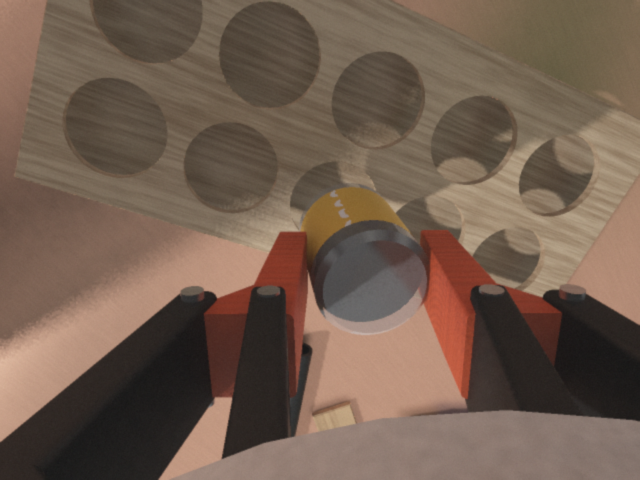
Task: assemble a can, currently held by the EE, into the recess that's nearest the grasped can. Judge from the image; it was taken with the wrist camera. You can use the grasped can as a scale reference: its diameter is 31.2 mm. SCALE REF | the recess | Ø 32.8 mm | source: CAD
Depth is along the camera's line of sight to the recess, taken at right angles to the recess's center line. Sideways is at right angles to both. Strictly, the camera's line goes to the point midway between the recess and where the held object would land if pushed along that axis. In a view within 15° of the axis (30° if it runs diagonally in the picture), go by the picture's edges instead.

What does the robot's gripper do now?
It's lined up and straight, so push it straight in.
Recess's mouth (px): [333, 204]
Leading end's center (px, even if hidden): [345, 226]
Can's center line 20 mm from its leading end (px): [357, 252]
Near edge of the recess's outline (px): [315, 166]
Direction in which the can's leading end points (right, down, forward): [-0.12, -0.41, 0.90]
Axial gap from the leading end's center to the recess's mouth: 21.2 mm
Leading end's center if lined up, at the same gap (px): [345, 226]
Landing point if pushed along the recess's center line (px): [333, 203]
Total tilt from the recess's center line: 0°
